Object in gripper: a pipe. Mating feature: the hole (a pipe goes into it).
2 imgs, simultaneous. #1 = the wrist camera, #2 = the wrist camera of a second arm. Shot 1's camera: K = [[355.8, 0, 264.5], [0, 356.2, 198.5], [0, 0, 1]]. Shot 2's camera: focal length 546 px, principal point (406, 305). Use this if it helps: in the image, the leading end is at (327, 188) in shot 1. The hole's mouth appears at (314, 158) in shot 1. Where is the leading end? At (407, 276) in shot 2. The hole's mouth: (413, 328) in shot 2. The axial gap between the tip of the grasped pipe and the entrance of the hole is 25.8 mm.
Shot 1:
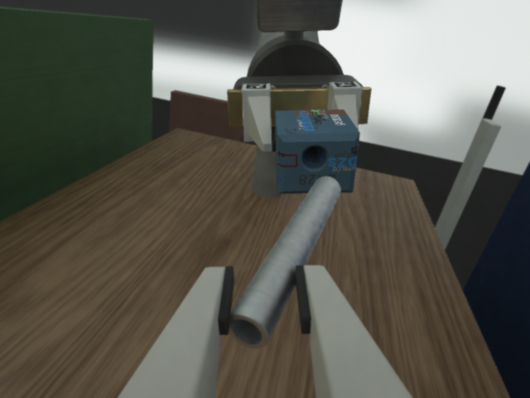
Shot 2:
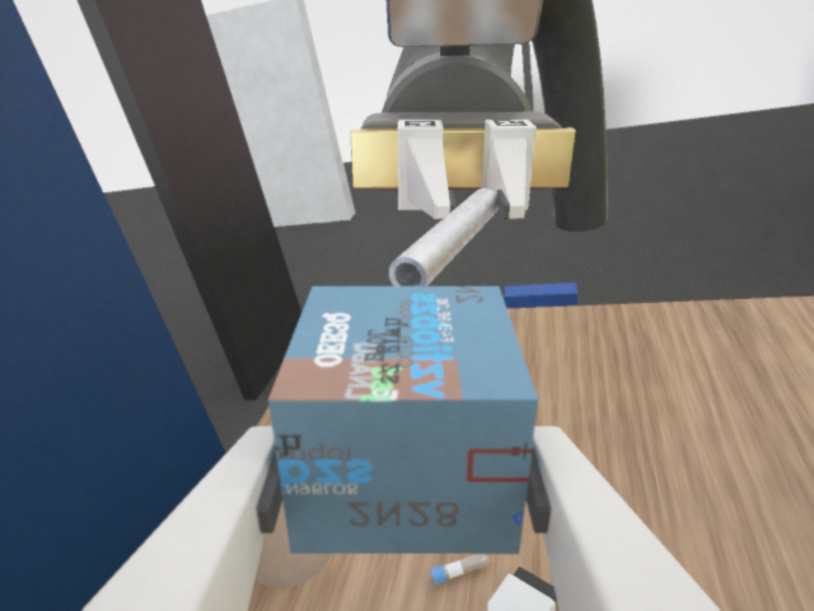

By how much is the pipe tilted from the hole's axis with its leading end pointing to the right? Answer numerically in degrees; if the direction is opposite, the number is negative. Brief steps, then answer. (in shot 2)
Leading end at (407, 276)
50 mm back along its center line: (471, 216)
If it were straight, that would be at (408, 213)
The difference has a component of 62.0 px to the right
At about 3.2 px/mm, that's 62.0 / 3.2 = 19.4 mm
Its rear end leans asin(19.4 / 50) = 23° that way, so its leading end points to the left
Final answer: -23
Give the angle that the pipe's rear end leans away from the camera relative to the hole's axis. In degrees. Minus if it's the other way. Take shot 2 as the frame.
0
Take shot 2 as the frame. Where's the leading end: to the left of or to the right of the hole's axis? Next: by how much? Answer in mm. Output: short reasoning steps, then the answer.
Leading end at (407, 276), hole at (413, 328)
Gap along the axis ≈ 25.8 mm
Pushed straight in, it lands at (407, 329)
Its miss has a component of 6.0 px to the left
Scale that way ≈ 5.22 px/mm
Offset = 6.0 / 5.22 = 1.1 mm
Final answer: Left, 1.1 mm
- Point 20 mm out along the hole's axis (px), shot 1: (321, 180)
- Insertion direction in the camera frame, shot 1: [0.00, -0.50, 0.87]
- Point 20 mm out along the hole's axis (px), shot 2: (412, 285)
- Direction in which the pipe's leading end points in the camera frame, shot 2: [-0.39, 0.42, -0.82]
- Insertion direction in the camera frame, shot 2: [-0.01, 0.45, -0.90]
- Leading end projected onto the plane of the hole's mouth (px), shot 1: (317, 159)
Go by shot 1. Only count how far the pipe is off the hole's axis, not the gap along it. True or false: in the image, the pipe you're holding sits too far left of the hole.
False
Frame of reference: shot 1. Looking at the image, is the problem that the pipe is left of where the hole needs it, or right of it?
It's right of it.
